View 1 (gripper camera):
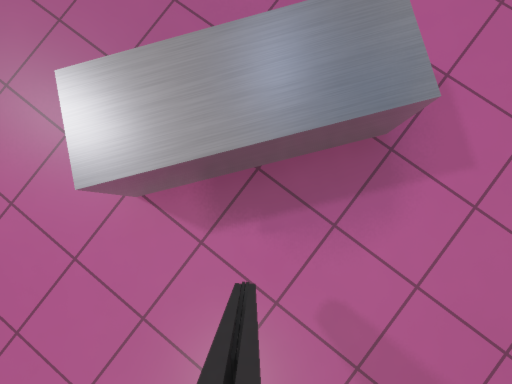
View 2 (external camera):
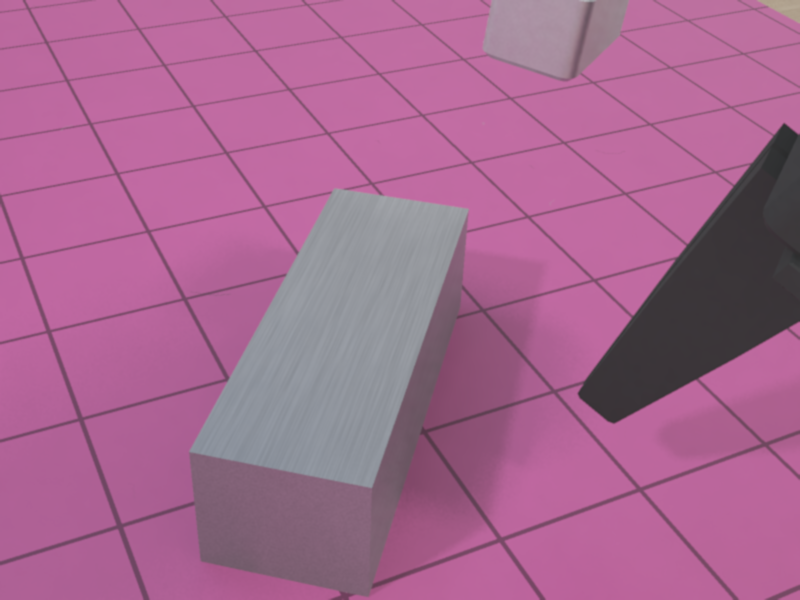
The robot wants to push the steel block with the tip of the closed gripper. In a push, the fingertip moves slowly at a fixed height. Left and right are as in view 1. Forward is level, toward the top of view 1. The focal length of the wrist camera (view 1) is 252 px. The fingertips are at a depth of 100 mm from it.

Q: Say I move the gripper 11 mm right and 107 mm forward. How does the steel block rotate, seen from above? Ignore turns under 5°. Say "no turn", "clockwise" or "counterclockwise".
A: counterclockwise
